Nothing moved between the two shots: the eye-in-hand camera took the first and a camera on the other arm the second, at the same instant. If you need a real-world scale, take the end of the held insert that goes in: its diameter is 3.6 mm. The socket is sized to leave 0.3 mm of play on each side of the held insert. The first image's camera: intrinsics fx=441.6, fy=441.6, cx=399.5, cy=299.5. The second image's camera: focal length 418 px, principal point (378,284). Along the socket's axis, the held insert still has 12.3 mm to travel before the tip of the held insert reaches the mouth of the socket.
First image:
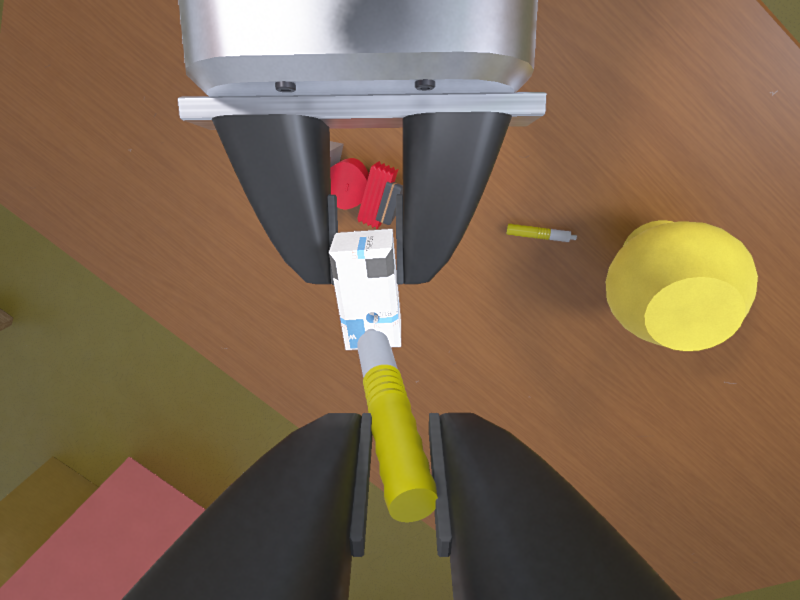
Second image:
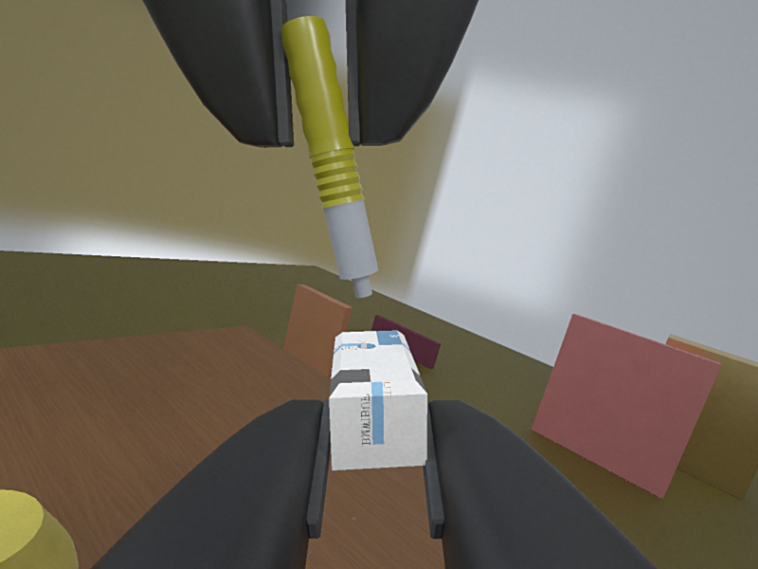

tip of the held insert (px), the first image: (370,333)
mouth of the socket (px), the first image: (372,318)
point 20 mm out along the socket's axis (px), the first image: (368,360)
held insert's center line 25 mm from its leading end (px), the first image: (386,395)
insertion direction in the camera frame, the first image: [0.00, -0.51, 0.86]
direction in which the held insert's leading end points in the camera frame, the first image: [-0.19, -0.47, 0.86]
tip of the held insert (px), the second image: (364,295)
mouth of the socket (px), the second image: (366,345)
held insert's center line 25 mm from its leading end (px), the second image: (337,176)
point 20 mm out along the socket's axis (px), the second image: (365,257)
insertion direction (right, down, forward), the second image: [0.01, 0.98, 0.19]
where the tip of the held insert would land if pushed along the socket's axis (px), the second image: (365,350)
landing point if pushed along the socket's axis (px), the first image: (373,309)
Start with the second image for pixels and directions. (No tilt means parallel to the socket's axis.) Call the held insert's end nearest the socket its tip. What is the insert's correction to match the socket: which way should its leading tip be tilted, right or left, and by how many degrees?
Left, 11 degrees
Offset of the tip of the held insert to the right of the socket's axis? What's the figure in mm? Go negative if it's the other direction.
-0.4
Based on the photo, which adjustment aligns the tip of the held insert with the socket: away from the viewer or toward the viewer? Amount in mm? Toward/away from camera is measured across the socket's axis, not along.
2.8 mm away
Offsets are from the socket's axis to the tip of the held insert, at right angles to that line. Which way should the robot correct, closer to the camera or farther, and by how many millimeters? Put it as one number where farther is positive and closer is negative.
+2.8 mm
